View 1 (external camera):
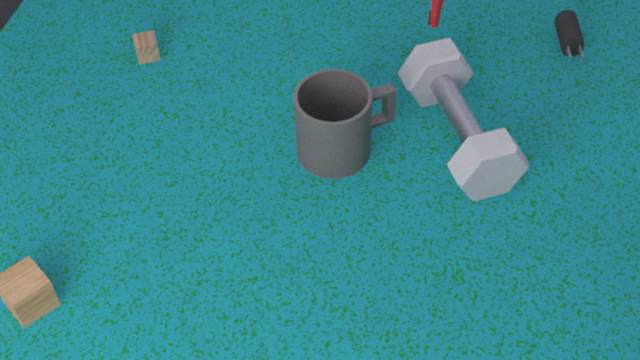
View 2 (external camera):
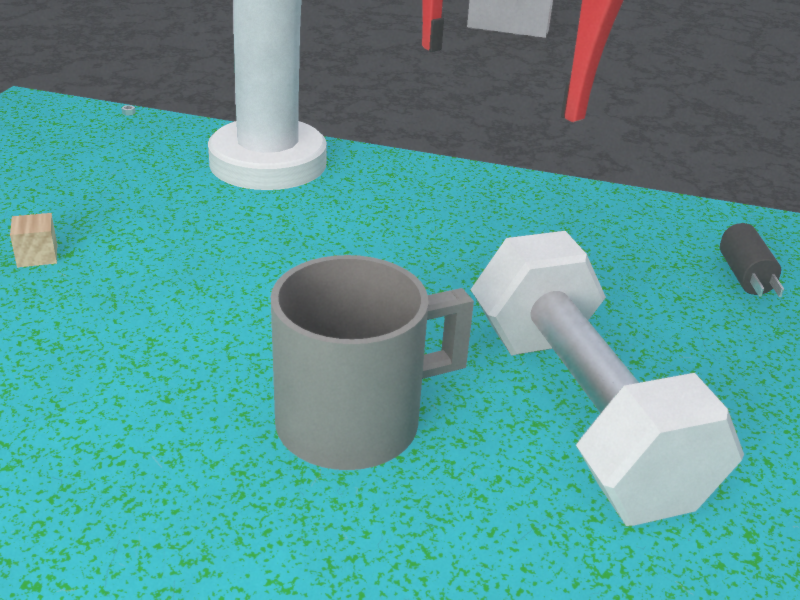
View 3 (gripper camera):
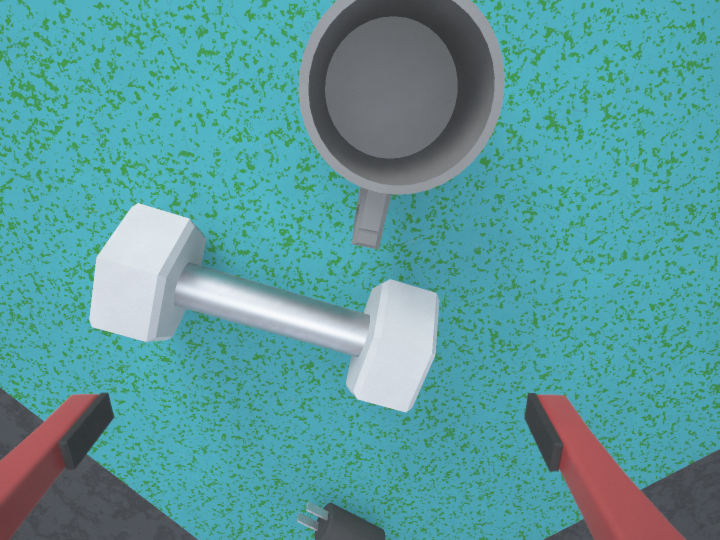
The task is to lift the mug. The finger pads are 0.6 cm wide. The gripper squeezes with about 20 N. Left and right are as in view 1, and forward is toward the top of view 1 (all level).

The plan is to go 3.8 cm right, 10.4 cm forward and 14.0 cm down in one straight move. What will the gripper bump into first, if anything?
The dumbbell
